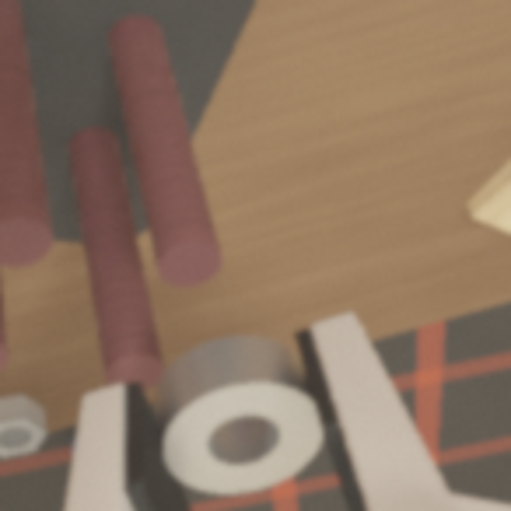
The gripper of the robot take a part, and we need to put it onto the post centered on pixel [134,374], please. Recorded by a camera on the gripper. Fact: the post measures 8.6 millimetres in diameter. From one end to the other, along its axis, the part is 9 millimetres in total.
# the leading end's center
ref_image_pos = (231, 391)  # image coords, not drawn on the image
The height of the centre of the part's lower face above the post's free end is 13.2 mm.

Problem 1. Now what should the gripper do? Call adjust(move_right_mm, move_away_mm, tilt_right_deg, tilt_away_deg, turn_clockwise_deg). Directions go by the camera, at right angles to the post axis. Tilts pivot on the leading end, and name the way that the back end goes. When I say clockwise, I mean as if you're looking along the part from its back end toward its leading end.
adjust(-12.4, 9.6, 0, 7, 0)
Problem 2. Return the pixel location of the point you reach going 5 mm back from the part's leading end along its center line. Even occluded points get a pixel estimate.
(238, 419)
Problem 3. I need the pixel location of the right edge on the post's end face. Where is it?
(164, 367)
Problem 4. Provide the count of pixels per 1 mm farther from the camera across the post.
4.2
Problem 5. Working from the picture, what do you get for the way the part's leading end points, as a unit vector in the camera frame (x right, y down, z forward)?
[-0.11, -0.64, 0.76]
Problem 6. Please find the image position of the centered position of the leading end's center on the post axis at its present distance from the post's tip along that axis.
(148, 450)
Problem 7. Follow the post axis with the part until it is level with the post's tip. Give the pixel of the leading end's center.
(212, 314)
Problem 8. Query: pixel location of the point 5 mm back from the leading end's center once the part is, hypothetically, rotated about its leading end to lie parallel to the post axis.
(239, 422)
